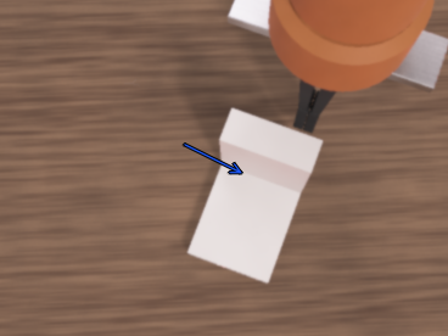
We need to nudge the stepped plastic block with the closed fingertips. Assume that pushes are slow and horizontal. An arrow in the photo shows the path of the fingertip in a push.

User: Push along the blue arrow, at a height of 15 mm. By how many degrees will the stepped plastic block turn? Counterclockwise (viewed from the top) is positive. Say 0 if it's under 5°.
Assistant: 0
